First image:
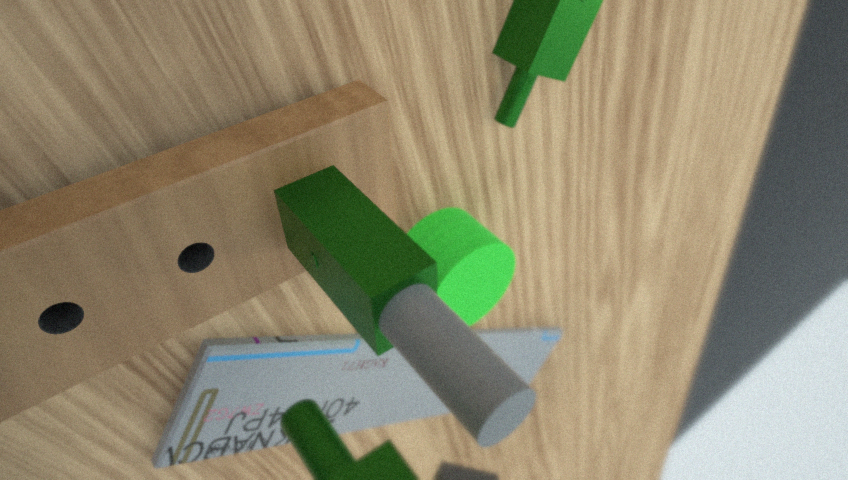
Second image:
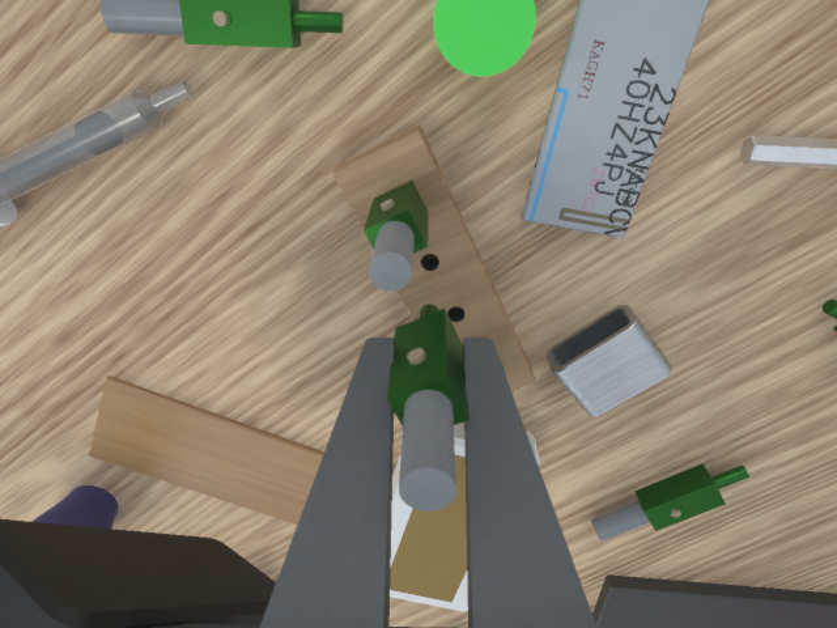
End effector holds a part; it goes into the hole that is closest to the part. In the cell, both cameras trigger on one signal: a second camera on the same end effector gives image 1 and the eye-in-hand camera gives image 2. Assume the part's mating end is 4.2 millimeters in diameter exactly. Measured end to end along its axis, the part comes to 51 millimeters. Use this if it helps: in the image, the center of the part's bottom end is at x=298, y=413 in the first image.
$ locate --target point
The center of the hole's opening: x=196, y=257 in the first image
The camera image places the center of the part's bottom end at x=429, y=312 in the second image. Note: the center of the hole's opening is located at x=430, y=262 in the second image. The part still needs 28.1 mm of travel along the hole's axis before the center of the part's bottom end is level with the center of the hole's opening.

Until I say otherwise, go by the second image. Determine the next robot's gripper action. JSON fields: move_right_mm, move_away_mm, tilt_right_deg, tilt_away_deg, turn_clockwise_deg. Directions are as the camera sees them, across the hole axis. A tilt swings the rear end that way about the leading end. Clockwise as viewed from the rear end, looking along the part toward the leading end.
{"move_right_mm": -0.1, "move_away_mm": 0.0, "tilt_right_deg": 0, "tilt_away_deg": 0, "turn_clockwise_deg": 0}
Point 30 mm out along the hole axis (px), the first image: x=307, y=427
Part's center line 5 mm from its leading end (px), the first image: x=322, y=450
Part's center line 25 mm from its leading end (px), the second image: x=428, y=378
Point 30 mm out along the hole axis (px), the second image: x=429, y=316
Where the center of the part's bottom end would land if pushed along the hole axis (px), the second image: x=430, y=262
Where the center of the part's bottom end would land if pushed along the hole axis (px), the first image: x=196, y=258
